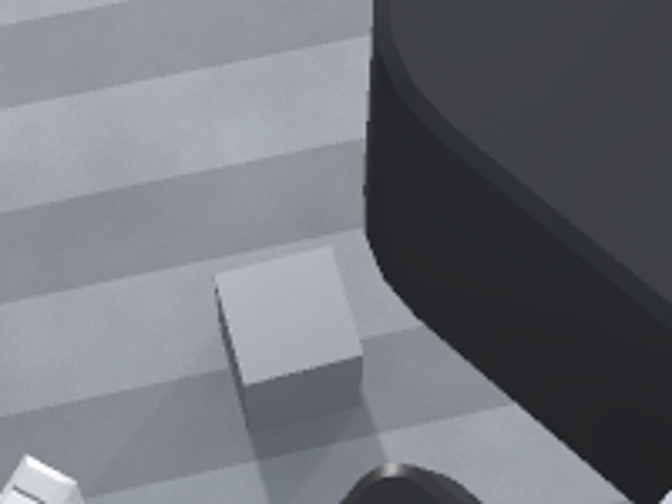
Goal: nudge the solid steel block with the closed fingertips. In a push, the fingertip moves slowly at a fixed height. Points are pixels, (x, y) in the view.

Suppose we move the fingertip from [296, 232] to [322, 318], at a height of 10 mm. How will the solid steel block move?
It slides, and turns clockwise by about 35° (seen from above).

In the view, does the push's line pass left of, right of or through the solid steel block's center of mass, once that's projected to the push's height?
Right of it
